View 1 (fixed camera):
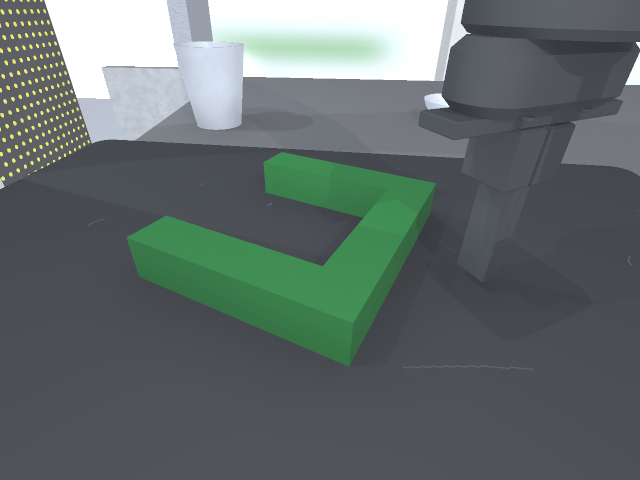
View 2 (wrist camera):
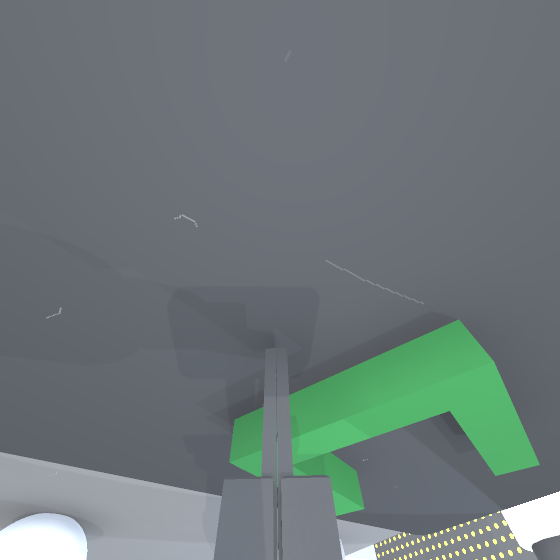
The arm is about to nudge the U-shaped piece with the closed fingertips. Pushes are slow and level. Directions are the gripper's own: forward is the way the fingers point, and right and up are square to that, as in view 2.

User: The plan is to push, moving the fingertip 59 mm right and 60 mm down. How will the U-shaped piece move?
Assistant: It slides along with almost no turn.

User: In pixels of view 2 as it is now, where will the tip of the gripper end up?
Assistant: (372, 421)

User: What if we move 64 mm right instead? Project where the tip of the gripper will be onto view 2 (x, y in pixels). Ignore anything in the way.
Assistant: (404, 356)

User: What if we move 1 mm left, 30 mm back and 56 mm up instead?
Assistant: (273, 312)

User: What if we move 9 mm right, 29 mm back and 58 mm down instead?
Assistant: (294, 476)

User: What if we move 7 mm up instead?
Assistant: (276, 349)
